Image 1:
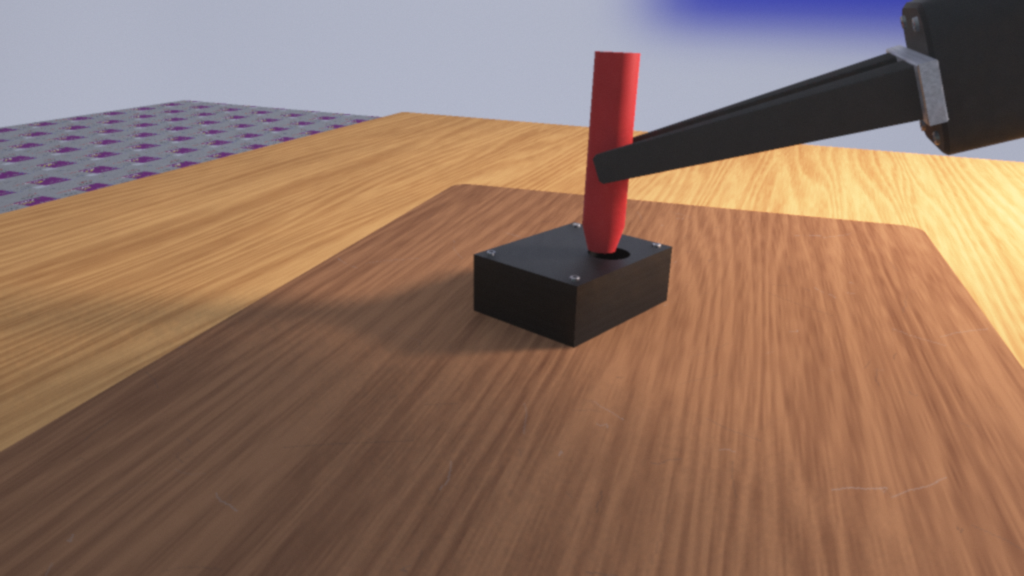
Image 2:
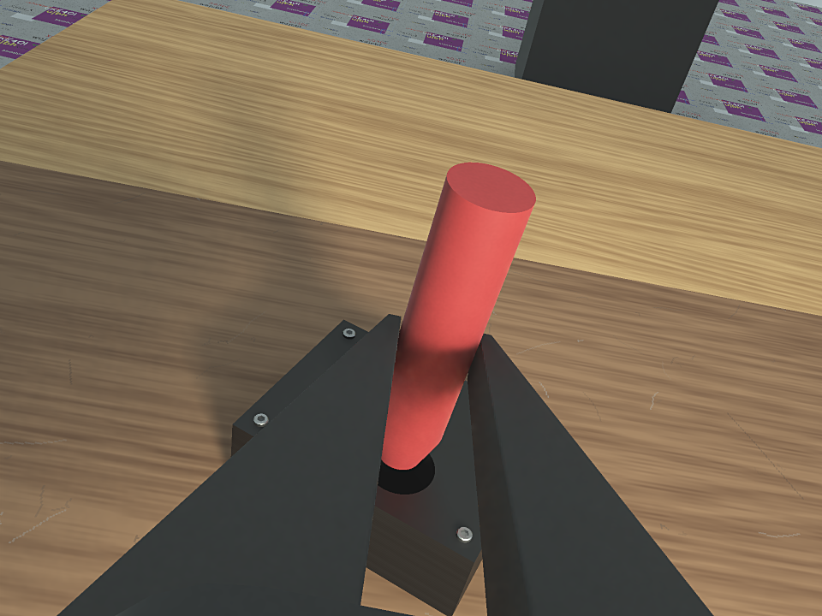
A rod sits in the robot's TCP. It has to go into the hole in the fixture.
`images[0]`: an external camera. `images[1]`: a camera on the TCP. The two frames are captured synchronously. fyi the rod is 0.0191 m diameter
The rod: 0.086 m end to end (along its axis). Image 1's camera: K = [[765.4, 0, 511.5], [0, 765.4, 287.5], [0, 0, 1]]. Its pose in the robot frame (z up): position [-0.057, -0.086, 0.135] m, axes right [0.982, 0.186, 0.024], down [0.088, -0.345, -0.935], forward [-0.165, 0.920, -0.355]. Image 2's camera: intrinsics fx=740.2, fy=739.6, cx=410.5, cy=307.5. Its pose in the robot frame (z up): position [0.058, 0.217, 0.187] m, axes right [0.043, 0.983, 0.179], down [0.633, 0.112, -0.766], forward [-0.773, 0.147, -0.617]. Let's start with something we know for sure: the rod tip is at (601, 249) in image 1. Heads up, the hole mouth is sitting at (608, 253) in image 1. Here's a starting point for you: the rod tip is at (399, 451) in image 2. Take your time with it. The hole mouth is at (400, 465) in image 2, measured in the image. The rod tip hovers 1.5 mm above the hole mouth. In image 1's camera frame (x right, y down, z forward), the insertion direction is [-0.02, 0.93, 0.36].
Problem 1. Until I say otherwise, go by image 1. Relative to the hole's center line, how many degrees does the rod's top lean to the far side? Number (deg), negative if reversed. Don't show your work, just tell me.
2.9
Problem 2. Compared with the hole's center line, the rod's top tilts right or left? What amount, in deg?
0.7° right
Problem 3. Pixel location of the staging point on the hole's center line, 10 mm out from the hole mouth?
(610, 232)
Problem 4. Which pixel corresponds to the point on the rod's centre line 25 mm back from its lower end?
(605, 195)
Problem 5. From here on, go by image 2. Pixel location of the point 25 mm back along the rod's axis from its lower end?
(420, 389)
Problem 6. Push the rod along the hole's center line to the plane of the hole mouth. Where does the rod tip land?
(398, 454)
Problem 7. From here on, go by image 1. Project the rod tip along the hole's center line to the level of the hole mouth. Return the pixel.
(601, 252)
